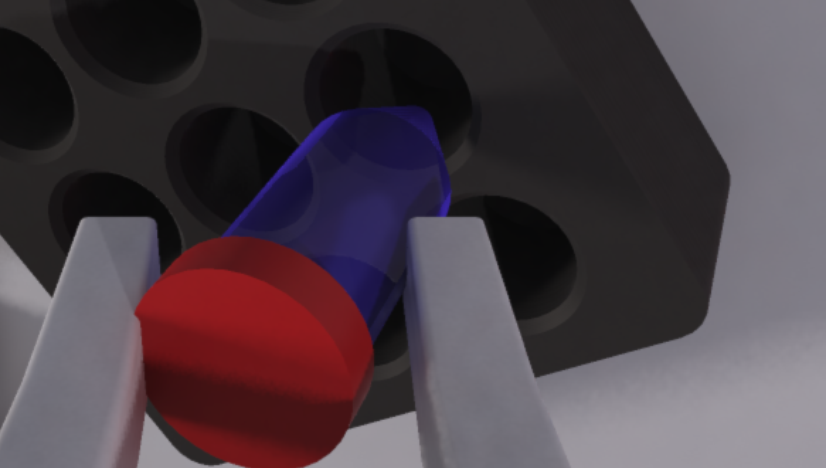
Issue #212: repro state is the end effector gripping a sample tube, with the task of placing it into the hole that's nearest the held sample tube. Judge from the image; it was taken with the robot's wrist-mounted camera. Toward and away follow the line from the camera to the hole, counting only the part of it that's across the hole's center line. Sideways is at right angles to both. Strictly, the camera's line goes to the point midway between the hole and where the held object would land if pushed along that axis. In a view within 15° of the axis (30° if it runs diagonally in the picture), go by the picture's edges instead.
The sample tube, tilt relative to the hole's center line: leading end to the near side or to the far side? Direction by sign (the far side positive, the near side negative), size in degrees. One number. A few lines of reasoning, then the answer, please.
If it were straight, the sample tube would be seen about 35° from end-on
It's seen about 30° from end-on
Its back end leans 35 - 30 = 5° to the near side, so its leading end points to the far side
Answer: +5
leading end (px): (415, 122)
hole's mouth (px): (390, 107)
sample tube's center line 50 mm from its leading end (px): (301, 284)
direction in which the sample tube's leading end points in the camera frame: [0.37, -0.47, 0.80]
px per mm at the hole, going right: 6.2
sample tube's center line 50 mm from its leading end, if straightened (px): (303, 312)
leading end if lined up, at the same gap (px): (387, 112)
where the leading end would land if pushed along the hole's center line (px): (418, 117)
